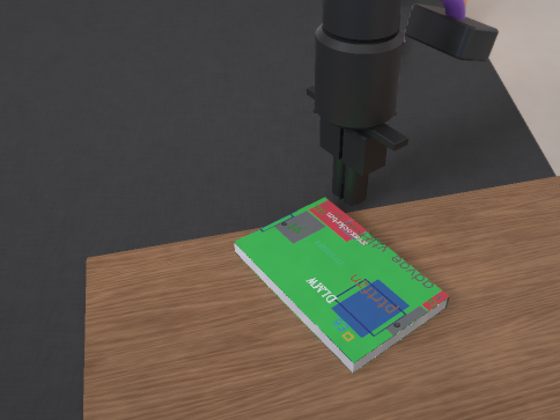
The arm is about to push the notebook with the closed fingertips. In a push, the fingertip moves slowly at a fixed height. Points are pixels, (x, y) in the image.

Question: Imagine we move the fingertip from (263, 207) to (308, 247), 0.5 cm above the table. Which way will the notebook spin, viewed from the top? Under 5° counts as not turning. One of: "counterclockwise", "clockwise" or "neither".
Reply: neither
